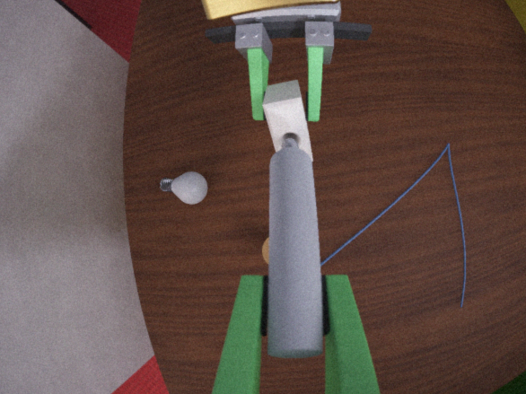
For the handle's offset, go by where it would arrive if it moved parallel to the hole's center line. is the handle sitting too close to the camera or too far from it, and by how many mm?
too close to the camera, 2.4 mm
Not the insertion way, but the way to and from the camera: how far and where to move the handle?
2.4 mm farther from the camera
